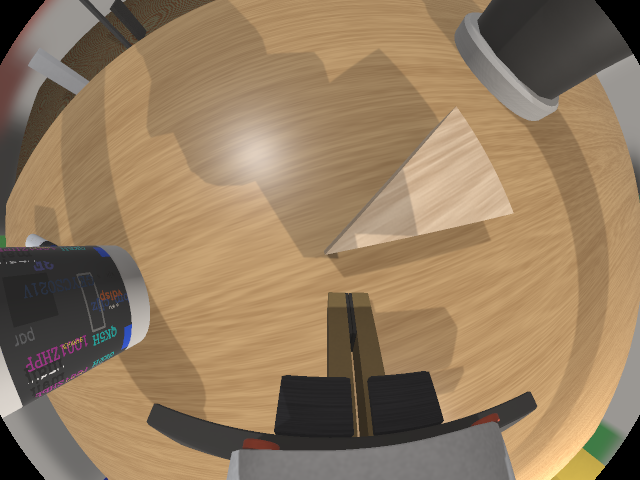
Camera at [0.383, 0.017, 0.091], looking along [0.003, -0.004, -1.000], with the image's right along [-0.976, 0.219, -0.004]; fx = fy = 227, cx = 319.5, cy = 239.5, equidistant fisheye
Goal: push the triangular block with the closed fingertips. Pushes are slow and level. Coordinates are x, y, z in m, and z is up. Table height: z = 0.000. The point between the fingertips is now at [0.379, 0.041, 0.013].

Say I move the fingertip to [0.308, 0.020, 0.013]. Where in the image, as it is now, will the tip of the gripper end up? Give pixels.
[491, 208]

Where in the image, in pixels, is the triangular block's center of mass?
[432, 189]

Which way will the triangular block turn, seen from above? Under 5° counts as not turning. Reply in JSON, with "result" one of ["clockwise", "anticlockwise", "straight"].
{"result": "anticlockwise"}

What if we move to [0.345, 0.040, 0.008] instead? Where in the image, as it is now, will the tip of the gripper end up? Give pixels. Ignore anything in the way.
[426, 274]

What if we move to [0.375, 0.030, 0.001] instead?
[347, 268]
